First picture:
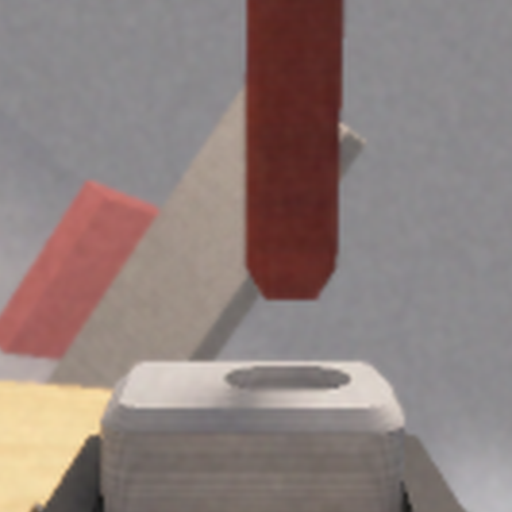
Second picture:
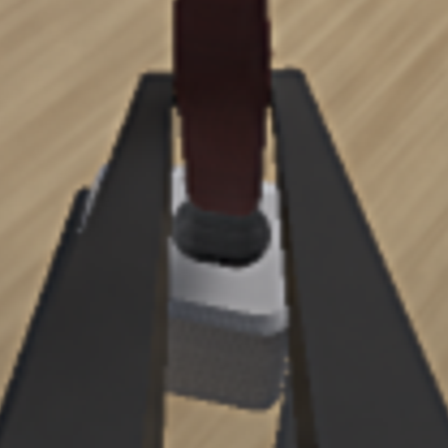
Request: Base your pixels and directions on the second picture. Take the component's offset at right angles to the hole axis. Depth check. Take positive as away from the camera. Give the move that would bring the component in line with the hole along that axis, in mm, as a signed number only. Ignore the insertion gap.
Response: -1.4

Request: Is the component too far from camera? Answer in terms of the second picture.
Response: Yes

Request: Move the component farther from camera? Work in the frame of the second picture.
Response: No

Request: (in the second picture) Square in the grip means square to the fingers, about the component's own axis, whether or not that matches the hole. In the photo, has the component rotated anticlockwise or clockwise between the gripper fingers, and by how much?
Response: It has rotated 12.1° clockwise between the fingers.
